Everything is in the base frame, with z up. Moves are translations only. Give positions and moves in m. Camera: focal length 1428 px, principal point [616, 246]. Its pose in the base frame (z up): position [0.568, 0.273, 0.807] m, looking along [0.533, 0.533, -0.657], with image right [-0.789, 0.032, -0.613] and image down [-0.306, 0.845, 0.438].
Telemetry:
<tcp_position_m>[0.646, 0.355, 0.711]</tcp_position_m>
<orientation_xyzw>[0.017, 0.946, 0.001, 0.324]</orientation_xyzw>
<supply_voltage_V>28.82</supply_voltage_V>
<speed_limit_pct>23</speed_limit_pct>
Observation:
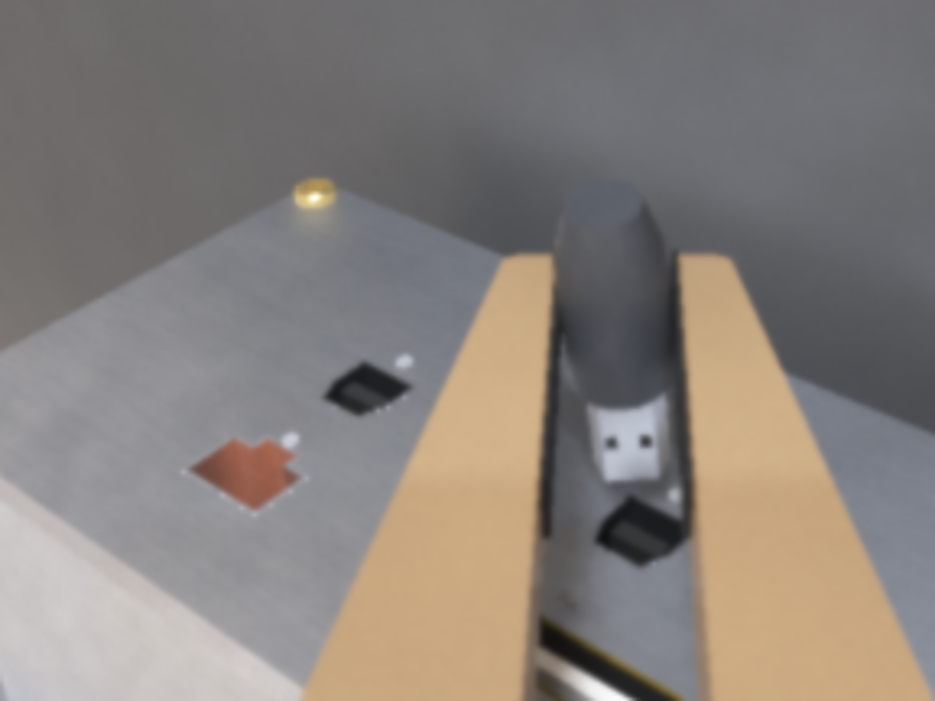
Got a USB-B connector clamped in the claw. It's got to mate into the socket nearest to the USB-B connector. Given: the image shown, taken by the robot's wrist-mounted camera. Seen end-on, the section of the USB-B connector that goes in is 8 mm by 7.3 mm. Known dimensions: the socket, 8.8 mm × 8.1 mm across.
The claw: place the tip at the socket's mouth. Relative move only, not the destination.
[-0.004, 0.006, 0.004]

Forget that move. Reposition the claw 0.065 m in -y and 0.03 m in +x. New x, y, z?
[0.676, 0.290, 0.711]
